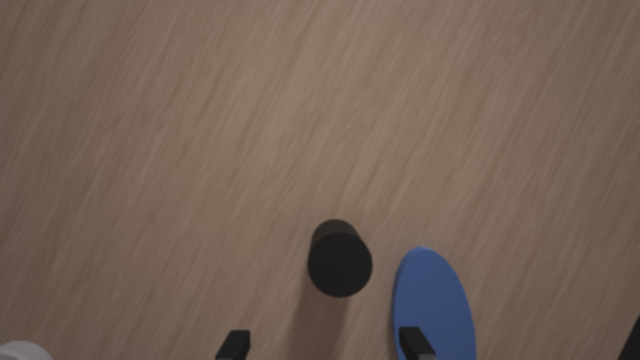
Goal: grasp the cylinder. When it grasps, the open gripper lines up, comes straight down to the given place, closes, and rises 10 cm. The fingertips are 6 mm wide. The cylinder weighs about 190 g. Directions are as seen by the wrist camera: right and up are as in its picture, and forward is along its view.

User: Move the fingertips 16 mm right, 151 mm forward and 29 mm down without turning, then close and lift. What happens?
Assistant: It slips out as the fingers close.

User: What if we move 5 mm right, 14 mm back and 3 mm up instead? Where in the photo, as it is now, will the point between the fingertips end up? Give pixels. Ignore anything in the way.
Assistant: [337, 349]

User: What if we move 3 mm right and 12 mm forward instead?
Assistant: [329, 323]

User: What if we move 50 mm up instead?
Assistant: [324, 227]

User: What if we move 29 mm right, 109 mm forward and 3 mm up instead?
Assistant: [356, 260]

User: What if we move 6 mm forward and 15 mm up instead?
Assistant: [324, 297]

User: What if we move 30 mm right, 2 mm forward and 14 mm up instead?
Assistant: [388, 304]

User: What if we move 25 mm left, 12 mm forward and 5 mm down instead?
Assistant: [274, 334]
